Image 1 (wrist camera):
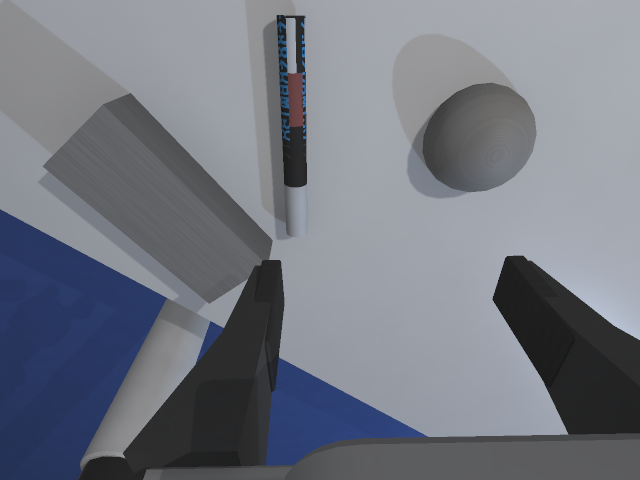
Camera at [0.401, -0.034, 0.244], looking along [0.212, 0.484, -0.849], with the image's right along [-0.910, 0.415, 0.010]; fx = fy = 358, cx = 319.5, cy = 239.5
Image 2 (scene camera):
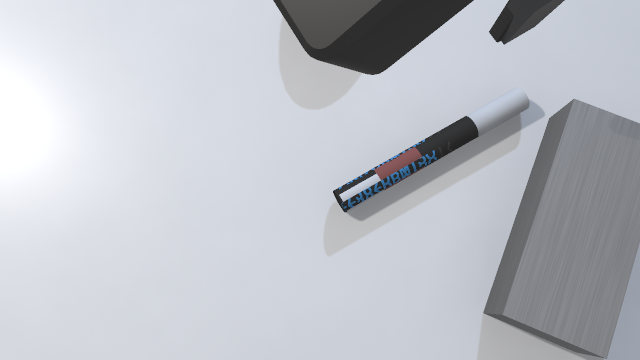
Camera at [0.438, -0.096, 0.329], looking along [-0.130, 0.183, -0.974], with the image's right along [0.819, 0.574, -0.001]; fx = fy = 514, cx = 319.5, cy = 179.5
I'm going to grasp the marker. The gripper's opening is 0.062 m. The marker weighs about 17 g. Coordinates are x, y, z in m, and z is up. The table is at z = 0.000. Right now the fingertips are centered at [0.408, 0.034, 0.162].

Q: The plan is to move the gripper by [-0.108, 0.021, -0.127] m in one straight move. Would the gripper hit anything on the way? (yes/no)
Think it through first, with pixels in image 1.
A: Path of the gripper's tip: [390, 280] to [547, 98]
Height above the table: 0.162 m to 0.035 m
Nothing is in the way.
Answer: no
